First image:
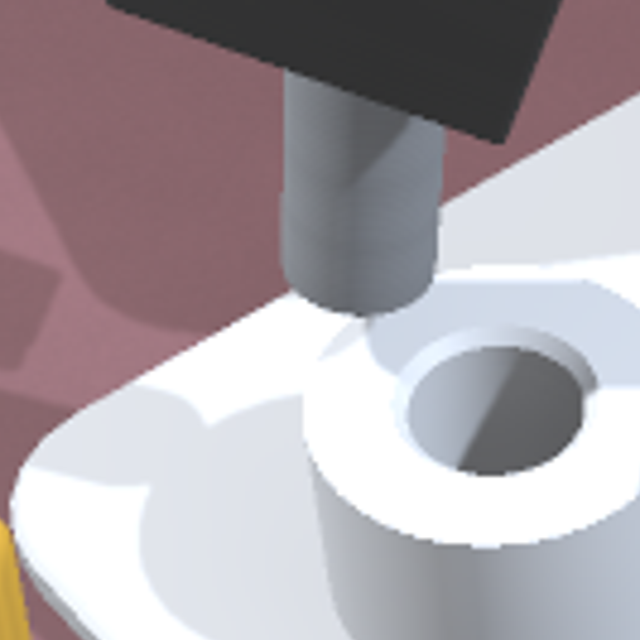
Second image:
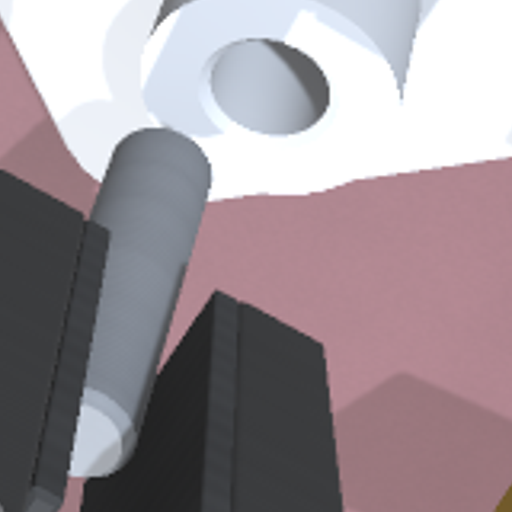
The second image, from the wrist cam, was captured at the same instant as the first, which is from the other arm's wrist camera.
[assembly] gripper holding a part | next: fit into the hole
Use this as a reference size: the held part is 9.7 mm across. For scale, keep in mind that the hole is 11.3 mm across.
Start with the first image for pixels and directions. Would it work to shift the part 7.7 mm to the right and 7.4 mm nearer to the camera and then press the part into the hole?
Not yet. Swing the part's back end 7° to the left, pivoting on its tip. Then make that move, and push it straight in.
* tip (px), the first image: [359, 273]
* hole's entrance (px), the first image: [495, 399]
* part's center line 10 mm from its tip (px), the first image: [363, 152]
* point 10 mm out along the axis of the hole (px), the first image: [486, 283]
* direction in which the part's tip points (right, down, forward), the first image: [-0.08, 0.67, 0.74]
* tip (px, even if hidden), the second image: [163, 165]
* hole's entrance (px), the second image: [267, 95]
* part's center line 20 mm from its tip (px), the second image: [119, 297]
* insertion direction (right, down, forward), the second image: [0.24, -0.64, 0.73]
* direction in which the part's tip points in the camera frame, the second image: [0.21, -0.55, 0.81]
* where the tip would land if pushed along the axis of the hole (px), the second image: [174, 131]
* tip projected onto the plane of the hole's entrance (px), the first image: [366, 329]
